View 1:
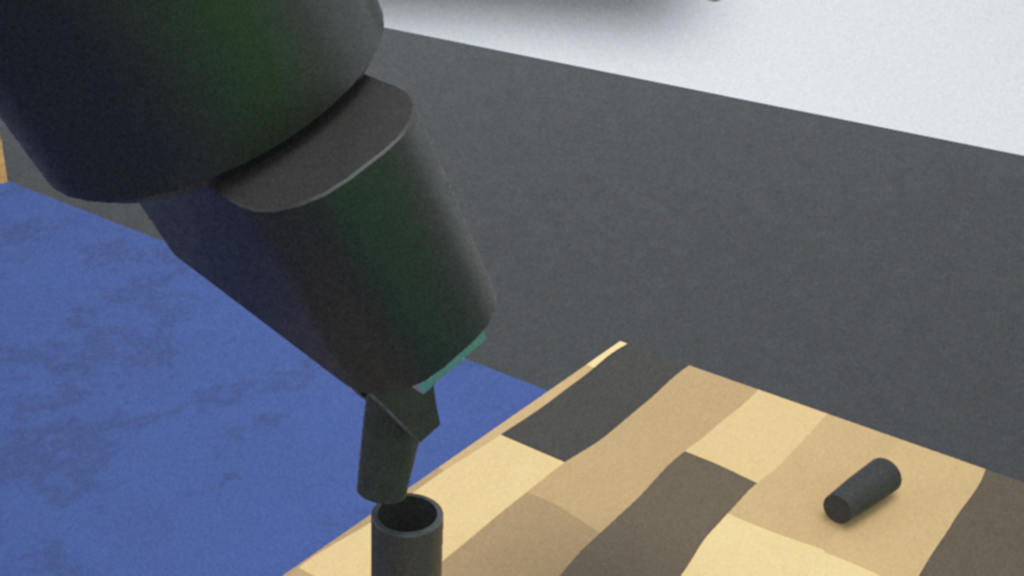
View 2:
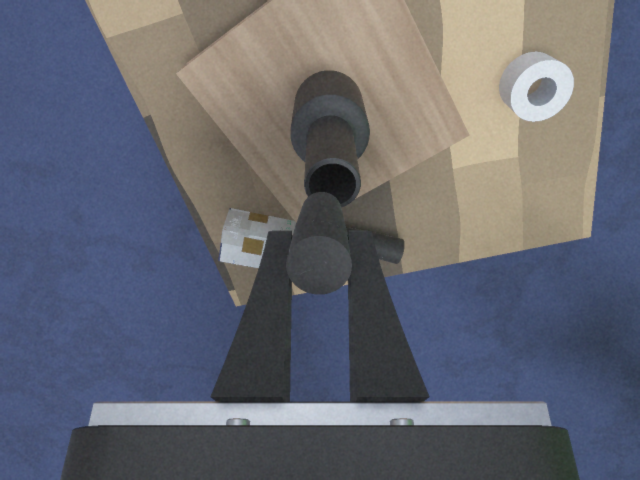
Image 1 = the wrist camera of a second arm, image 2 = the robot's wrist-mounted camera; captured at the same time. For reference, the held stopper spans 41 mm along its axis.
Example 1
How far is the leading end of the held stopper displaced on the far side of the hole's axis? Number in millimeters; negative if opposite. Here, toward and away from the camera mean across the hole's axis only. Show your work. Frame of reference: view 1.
View 1: tip at [381, 491], hole at [407, 513]
View 2: tip at [321, 210], hole at [332, 185]
Let g be the gap along the axis, d the offset away from view 1's camera, and s the offset to the right in view 1
s ≈ -7.1 mm
In view 1 it looks 5.8 mm out along the axis: 0.8 g + 0.59 d + 0.01 s = 5.8
In view 2 it looks 8.6 mm out along the axis: 0.47 g - 0.55 d - 0.69 s = 8.6
Solving: g = 7.5 mm, d = -0.3 mm
=> -0.3
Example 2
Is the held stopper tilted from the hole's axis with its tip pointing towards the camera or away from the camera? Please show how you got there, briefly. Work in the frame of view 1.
If it were straight, the held stopper would be seen about 55° from end-on
It's seen about 62° from end-on
Its tail end leans 62 - 55 = 7° away from the camera, so its tip points towards the camera
=> towards
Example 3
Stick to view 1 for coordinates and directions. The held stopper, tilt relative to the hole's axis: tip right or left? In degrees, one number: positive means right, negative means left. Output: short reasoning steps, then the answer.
Tip at [381, 491]
20 mm back along its center line: [392, 424]
If it were straight, that would be at [381, 428]
The difference has a component of 11.1 px right
At about 3.82 px/mm, that's 11.1 / 3.82 = 2.9 mm
Its tail end leans asin(2.9 / 20) = 8° that way, so its tip points left
=> -8
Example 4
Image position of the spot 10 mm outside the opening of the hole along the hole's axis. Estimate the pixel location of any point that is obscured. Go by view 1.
[407, 482]
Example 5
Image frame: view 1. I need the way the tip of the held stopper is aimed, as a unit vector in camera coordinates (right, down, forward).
[-0.18, 0.94, 0.28]
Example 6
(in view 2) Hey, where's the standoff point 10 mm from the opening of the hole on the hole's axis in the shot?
[333, 199]
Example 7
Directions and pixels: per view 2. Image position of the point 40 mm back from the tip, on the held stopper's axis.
[319, 263]
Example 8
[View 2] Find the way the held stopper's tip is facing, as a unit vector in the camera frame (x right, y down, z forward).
[0.02, -0.40, 0.92]
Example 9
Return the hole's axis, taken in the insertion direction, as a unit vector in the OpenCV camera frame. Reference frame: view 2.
[0.00, -0.57, 0.82]
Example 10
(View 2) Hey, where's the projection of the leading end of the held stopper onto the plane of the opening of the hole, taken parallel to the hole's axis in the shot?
[321, 200]
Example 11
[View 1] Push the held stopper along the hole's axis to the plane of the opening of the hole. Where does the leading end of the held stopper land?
[381, 514]
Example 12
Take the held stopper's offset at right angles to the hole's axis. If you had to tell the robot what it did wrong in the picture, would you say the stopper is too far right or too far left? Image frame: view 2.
I'd say it's too far left.
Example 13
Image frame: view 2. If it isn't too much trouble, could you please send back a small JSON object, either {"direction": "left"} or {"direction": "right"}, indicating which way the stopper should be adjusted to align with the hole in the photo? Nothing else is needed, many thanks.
{"direction": "right"}
